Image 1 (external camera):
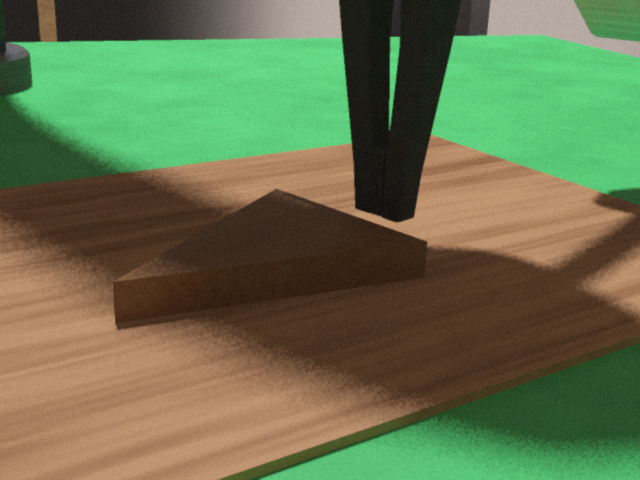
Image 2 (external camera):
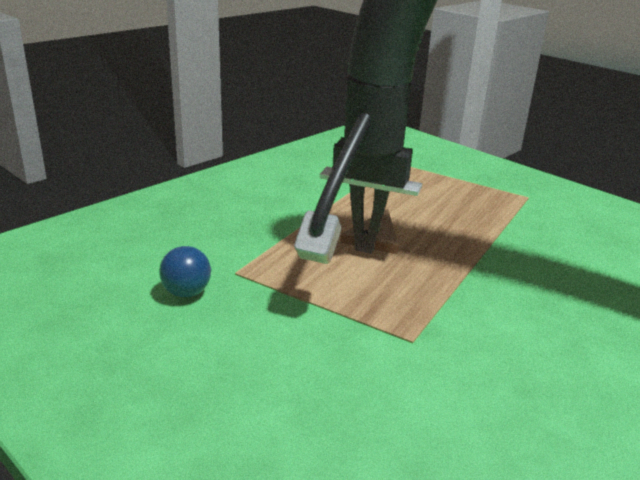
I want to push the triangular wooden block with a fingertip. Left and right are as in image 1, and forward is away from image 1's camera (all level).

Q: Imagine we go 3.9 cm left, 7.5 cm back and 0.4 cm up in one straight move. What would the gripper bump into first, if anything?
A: The triangular wooden block
